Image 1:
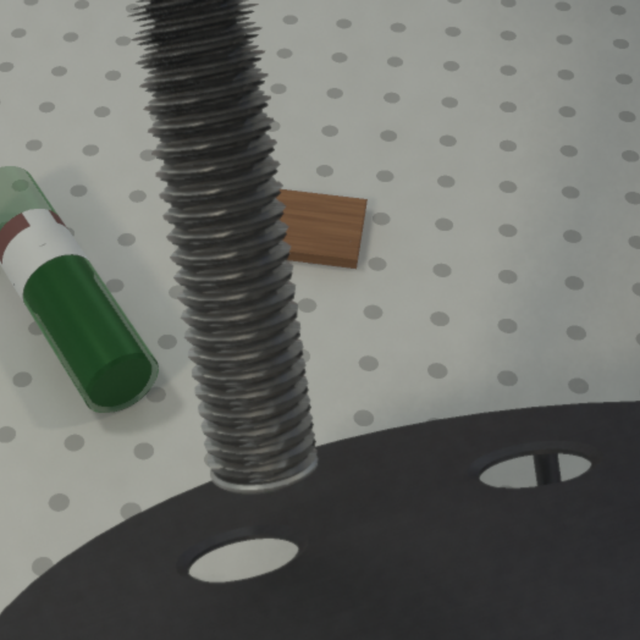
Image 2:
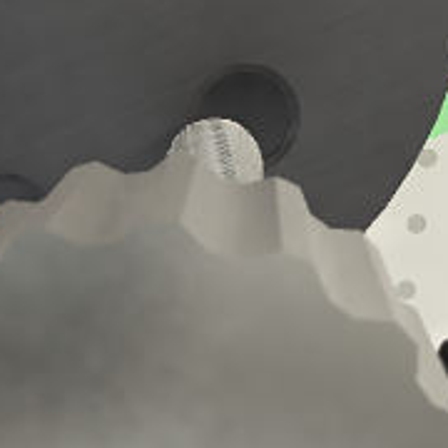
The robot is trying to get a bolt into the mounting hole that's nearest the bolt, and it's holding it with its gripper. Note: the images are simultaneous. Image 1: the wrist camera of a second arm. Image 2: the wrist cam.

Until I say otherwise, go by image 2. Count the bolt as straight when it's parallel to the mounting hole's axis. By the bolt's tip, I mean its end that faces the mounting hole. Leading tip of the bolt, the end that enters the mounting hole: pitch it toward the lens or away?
Toward the lens
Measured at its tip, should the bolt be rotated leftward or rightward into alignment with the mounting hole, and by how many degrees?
Leftward, 3°
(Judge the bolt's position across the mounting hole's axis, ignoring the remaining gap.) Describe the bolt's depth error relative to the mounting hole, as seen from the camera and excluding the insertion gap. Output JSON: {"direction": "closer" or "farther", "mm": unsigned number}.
{"direction": "farther", "mm": 3.9}
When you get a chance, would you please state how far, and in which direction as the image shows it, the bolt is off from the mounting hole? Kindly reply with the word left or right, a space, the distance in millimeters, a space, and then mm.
left 7.0 mm
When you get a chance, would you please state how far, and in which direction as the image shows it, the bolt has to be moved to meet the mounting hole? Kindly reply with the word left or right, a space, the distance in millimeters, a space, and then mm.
right 7.0 mm
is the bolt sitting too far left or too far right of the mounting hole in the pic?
too far left
